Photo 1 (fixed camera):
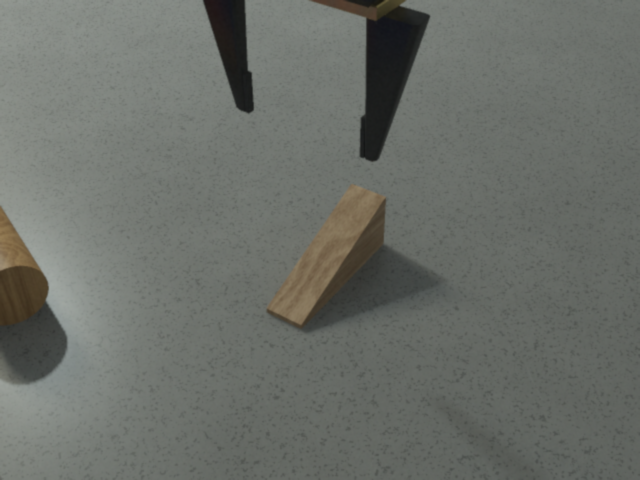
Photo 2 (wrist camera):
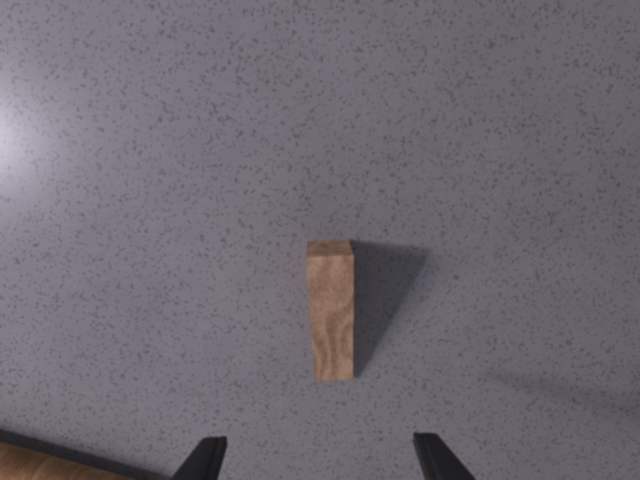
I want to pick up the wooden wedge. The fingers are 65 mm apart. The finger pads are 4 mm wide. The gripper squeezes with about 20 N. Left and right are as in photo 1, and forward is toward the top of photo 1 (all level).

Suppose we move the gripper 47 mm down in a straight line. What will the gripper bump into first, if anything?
Nothing
